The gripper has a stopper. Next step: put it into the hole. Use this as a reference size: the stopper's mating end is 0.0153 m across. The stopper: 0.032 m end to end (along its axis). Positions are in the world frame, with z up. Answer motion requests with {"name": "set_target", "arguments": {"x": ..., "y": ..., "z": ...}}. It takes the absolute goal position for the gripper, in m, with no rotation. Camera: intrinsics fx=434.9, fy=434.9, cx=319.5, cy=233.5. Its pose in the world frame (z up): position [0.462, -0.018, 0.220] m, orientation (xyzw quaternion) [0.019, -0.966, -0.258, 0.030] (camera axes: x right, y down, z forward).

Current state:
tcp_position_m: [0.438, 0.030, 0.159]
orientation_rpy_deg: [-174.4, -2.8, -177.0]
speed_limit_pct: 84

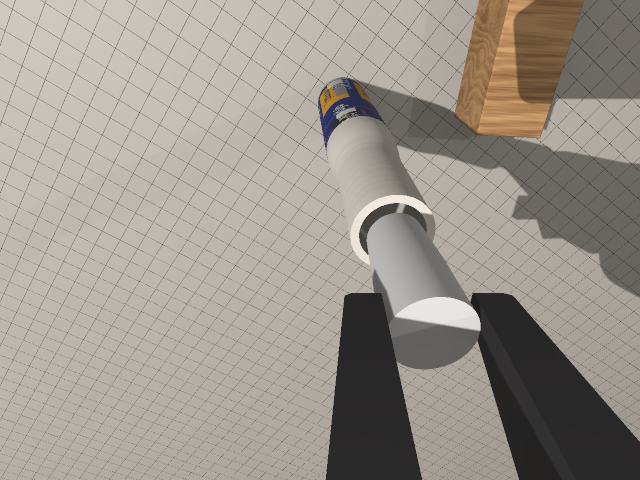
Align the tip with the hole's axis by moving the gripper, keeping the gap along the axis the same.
{"name": "set_target", "arguments": {"x": 0.438, "y": 0.030, "z": 0.159}}

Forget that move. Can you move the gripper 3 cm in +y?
{"name": "set_target", "arguments": {"x": 0.438, "y": 0.060, "z": 0.159}}
